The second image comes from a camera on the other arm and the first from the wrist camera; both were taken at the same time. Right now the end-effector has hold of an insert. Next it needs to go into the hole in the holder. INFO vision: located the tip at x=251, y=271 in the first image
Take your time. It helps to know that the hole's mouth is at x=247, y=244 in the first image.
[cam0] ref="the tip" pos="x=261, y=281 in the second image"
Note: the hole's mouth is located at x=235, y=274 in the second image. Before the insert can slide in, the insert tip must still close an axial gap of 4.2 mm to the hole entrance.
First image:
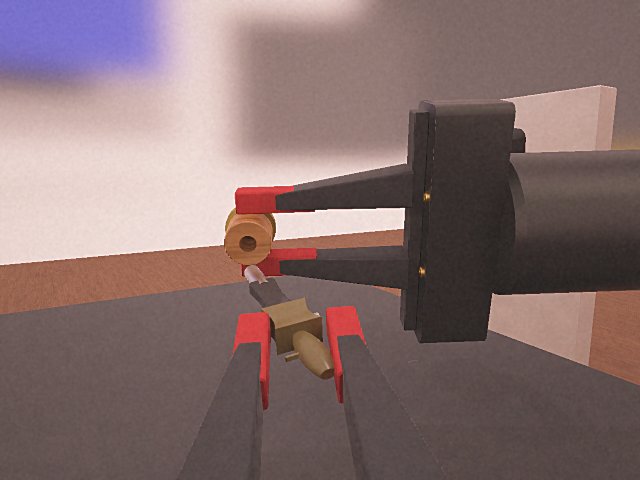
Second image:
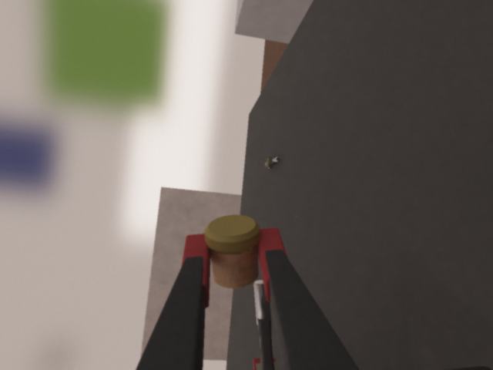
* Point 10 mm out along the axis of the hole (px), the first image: x=246, y=253
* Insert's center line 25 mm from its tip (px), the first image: x=270, y=297
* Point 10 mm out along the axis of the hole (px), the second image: x=237, y=294
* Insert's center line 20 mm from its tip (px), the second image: x=264, y=327
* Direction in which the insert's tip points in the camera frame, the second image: [-0.08, -1.00, 0.01]
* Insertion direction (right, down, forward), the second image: [-0.05, -0.94, -0.34]
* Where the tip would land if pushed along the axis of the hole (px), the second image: x=260, y=273
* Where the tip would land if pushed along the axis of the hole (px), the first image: x=251, y=267
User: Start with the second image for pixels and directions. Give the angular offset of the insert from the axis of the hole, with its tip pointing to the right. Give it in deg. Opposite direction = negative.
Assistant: -1
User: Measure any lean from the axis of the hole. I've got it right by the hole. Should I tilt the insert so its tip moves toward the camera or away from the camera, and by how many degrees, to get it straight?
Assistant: Tip toward the camera, 20°
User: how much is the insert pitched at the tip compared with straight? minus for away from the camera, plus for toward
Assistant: -20°
